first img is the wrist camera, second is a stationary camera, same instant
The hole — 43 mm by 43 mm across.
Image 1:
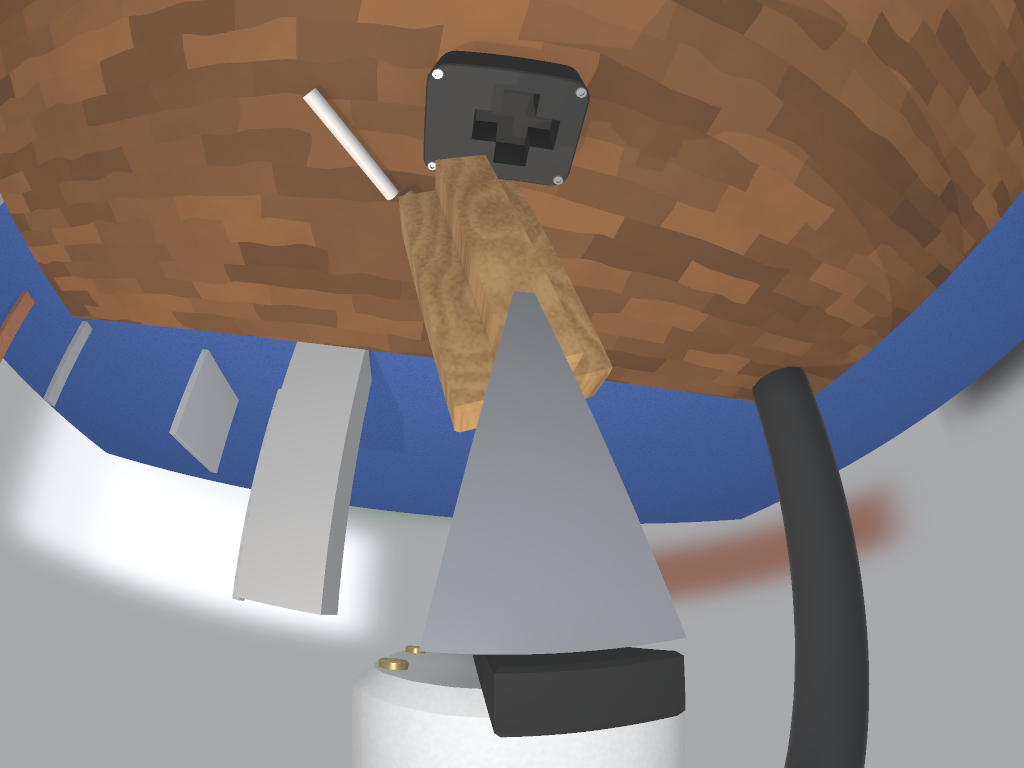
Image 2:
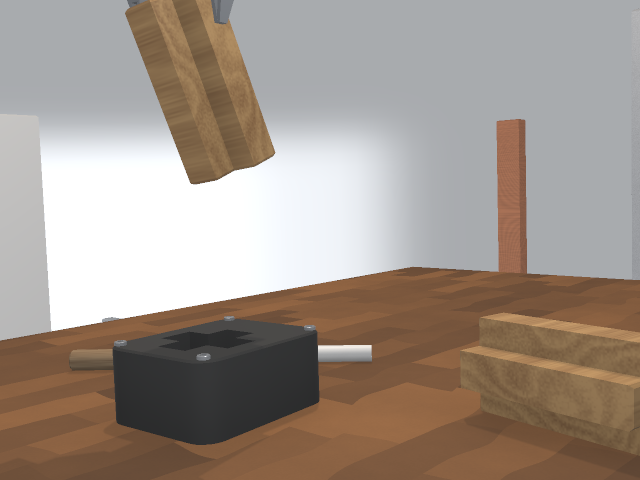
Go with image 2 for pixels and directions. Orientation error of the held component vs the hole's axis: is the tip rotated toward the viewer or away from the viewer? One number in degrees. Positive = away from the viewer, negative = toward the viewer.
10

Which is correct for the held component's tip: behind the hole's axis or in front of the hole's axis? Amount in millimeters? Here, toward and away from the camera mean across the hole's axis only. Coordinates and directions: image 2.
Behind, 15.6 mm

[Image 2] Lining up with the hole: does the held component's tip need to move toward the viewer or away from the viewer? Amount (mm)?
Toward, 15.6 mm

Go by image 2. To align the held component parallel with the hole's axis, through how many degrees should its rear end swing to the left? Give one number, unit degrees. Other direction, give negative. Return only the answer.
-18

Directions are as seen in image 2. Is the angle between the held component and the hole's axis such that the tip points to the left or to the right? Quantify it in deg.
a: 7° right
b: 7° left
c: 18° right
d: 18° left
c

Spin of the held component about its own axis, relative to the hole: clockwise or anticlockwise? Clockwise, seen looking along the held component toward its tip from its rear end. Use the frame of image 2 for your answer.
Anticlockwise

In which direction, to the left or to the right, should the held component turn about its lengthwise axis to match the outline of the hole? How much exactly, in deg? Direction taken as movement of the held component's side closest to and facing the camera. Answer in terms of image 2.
Left, 2°

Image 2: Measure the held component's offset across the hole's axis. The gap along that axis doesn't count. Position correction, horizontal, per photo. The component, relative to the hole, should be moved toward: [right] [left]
Left
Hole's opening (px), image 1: [515, 129]
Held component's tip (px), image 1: [457, 203]
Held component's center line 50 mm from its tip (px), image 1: [498, 310]
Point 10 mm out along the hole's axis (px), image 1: [515, 136]
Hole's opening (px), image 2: [207, 339]
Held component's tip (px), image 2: [232, 168]
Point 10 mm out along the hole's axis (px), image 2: [206, 317]
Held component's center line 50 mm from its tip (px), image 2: [194, 64]
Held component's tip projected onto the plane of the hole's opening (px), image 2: [239, 331]
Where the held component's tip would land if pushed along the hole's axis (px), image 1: [473, 125]

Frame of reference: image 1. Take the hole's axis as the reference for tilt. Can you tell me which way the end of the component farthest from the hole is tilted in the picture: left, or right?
Right
